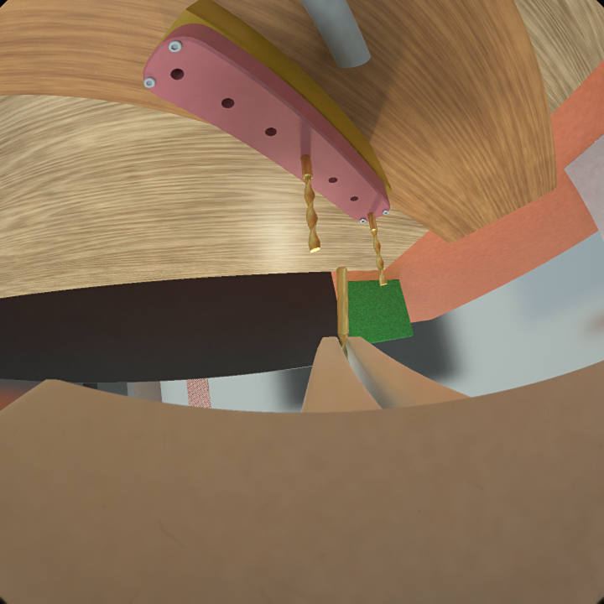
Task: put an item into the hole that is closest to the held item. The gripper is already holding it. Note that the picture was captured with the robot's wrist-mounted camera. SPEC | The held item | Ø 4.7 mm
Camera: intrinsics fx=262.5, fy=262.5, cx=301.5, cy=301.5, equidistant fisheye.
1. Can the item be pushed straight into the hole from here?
No. Tilt the item's tail end 5° right and 5° closer to the camera, pivoting on its leading end. Shift the item 0.2 cm right and 0.2 cm farther from the camera. Then push it straight in.
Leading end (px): (341, 268)
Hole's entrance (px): (332, 180)
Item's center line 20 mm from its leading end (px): (342, 313)
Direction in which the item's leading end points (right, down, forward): [0.00, -0.99, 0.13]
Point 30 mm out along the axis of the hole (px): (340, 228)
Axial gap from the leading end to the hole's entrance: 5.1 cm
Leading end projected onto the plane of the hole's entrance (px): (329, 178)
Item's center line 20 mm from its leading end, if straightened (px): (346, 312)
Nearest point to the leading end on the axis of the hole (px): (345, 268)
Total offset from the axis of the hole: 0.2 cm
